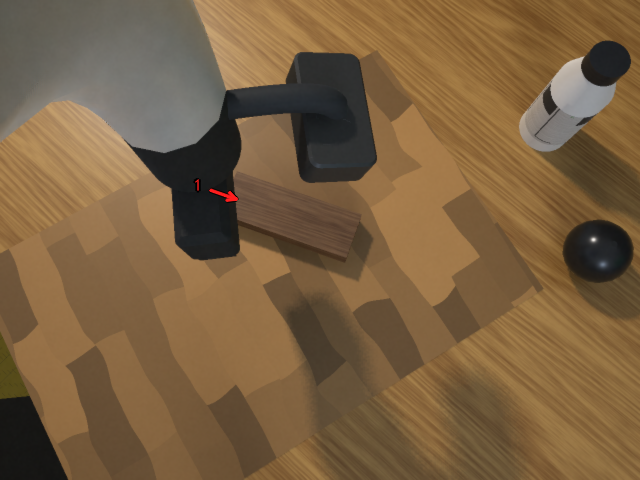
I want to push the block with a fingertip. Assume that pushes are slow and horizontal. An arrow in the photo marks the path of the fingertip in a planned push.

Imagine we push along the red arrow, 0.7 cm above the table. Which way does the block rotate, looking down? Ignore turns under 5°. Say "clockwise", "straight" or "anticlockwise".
straight
